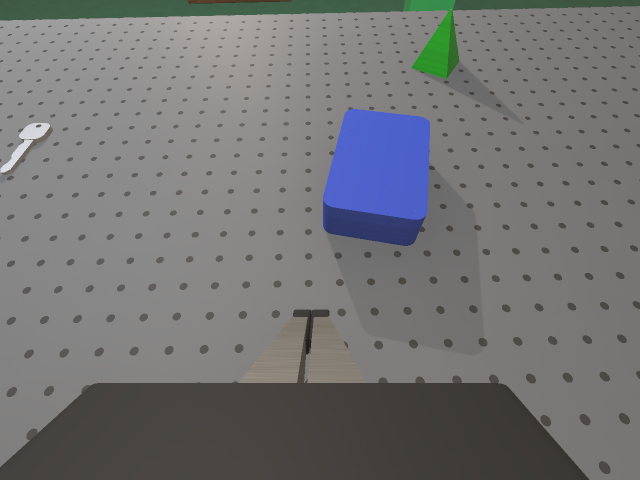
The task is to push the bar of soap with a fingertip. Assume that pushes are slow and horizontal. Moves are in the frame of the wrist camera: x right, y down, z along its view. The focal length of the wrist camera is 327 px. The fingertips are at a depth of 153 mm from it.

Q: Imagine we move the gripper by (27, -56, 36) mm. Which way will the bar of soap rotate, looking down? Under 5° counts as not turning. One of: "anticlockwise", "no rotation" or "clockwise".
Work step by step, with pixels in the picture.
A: The push goes from (311, 316) to (359, 204).
In the picture, it goes mostly up.
The center of mass is at (378, 172).
The push's line passes through the center of mass.
Pushing up, through the center of mass, slides it with almost no turn.
Answer: no rotation
